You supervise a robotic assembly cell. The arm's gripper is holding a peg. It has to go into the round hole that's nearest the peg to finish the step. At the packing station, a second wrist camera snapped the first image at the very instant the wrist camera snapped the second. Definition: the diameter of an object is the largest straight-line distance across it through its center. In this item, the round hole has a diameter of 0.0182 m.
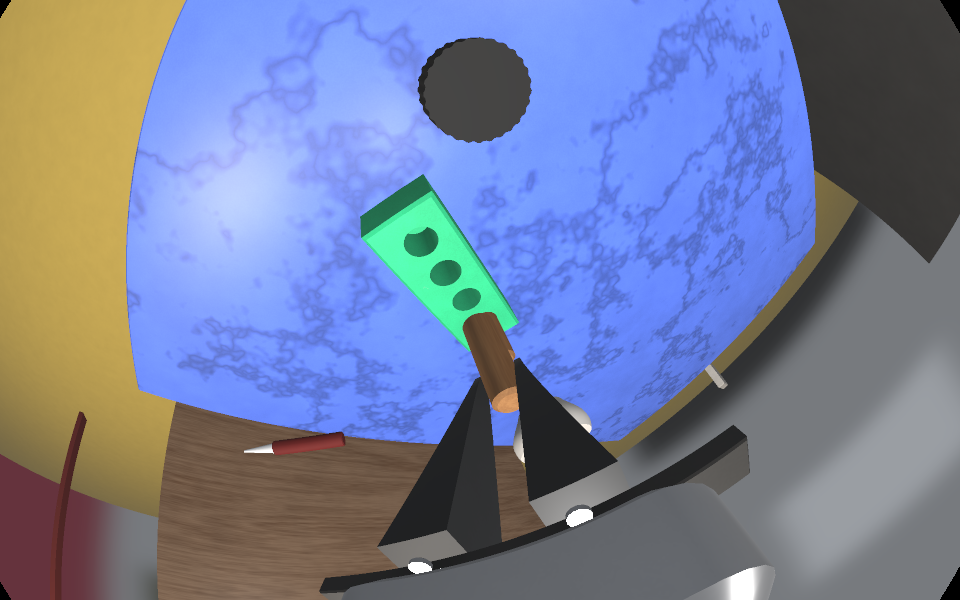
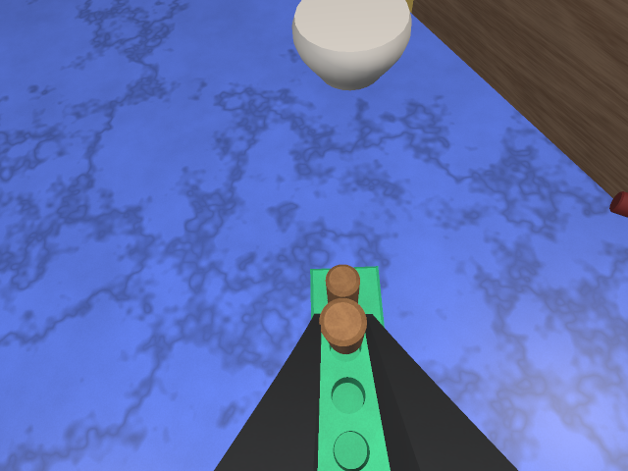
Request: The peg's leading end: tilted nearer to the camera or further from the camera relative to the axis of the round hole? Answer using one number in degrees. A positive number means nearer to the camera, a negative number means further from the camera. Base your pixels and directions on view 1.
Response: -7.8
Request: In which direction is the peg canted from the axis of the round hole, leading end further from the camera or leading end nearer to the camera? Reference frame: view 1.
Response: further
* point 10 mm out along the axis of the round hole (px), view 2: [345, 341]
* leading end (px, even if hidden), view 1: [477, 323]
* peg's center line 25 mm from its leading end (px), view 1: [490, 352]
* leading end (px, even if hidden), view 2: [345, 336]
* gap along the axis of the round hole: 21.0 mm
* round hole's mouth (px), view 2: [345, 345]
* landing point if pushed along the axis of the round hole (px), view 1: [466, 299]
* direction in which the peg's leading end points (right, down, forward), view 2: [0.09, 0.34, 0.94]
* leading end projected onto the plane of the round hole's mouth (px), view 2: [345, 345]
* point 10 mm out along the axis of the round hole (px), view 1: [471, 310]
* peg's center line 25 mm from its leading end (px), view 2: [344, 331]
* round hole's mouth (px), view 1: [466, 299]
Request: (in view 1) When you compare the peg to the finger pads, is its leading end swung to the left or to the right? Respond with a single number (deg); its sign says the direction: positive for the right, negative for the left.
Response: -3.6
